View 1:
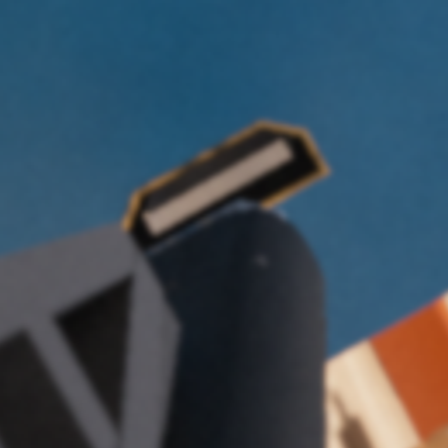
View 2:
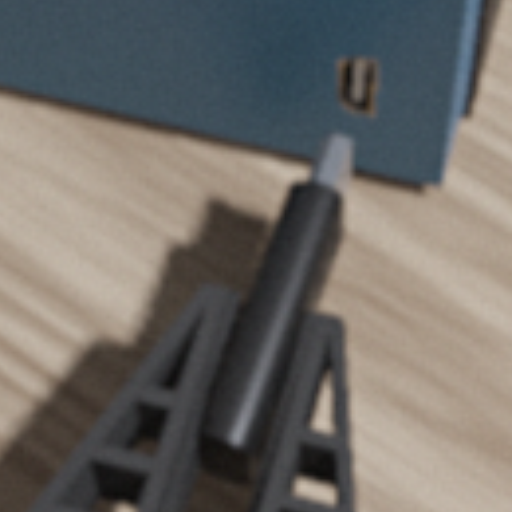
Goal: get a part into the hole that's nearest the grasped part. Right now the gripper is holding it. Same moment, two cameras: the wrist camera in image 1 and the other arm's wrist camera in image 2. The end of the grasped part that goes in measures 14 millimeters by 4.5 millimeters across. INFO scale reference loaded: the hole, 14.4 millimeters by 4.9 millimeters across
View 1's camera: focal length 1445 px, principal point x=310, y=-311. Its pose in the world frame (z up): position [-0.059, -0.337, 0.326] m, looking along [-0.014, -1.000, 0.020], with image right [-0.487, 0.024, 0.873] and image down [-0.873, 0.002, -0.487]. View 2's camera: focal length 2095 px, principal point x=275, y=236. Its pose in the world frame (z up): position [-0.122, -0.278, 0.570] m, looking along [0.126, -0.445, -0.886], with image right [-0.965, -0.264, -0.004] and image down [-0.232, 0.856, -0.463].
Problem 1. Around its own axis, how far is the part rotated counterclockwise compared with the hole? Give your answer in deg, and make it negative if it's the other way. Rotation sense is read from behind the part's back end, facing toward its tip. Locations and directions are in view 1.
0
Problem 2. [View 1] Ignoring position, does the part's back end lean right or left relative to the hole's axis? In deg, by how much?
left, 2°
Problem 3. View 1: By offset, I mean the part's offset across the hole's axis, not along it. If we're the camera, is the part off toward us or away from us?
away from us
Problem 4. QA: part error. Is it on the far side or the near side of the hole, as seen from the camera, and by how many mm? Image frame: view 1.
Far side, 1 mm
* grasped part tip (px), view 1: x=187, y=270
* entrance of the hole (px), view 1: x=217, y=190
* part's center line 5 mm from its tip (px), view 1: x=180, y=299
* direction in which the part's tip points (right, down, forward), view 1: [0.00, 0.05, 1.00]
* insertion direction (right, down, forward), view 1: [-0.02, 0.00, 1.00]
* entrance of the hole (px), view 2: x=356, y=85
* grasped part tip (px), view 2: x=336, y=158
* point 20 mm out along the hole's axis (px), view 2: x=322, y=199
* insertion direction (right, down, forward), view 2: [0.26, -0.86, 0.45]
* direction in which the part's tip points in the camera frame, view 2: [0.32, -0.84, 0.44]
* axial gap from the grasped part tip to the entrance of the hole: 12 mm
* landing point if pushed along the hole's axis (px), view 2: x=356, y=91
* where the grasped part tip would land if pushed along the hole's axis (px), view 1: x=197, y=202
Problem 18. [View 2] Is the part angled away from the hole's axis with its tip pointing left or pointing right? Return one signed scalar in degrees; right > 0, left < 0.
3
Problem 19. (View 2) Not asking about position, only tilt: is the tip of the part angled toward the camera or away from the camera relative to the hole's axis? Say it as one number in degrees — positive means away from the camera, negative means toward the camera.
0
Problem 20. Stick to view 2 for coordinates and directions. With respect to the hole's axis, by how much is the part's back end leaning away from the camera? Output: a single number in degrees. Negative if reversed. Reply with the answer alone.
0
